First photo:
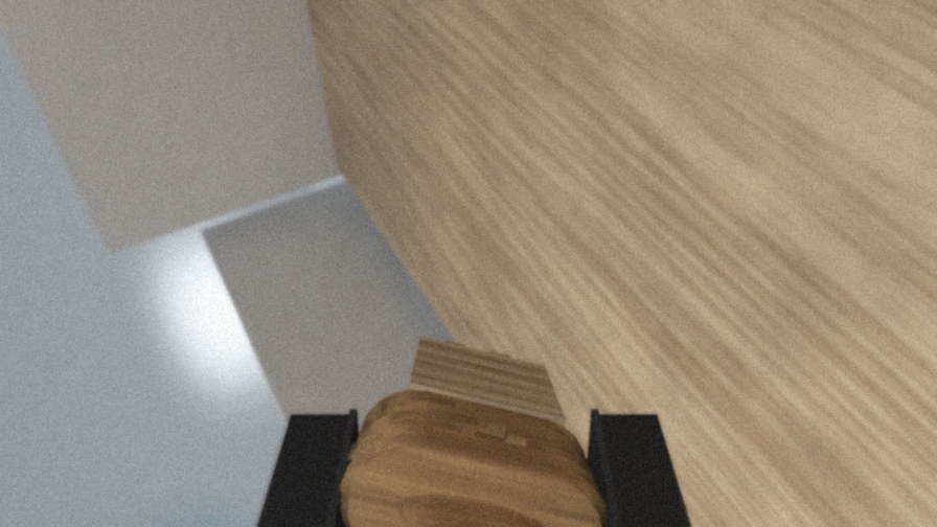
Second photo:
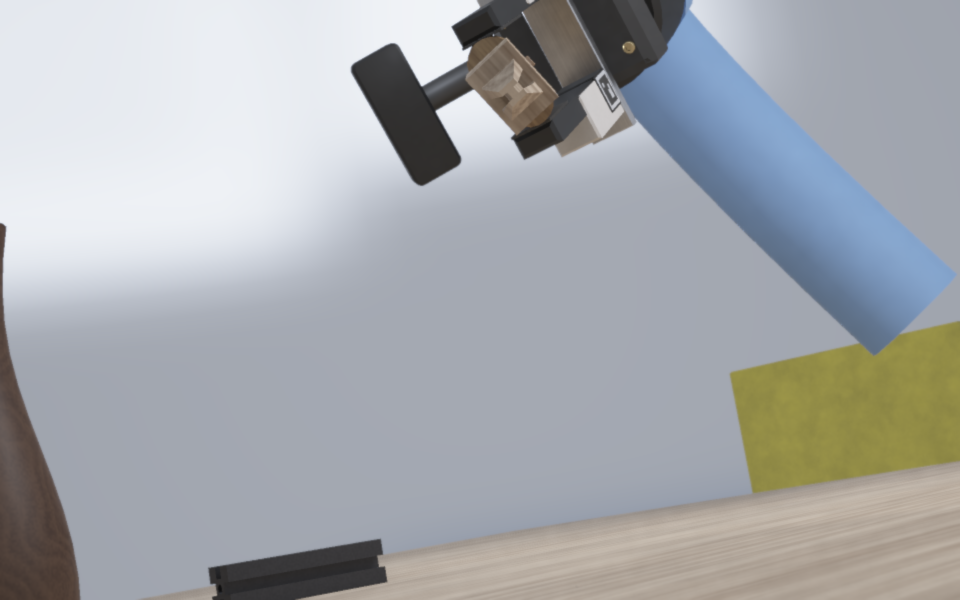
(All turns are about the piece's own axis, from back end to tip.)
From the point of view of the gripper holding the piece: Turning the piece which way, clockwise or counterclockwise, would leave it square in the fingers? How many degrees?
counterclockwise, 14°
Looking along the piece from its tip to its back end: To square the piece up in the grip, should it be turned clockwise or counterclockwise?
clockwise
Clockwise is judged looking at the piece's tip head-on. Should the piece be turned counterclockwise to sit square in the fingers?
no
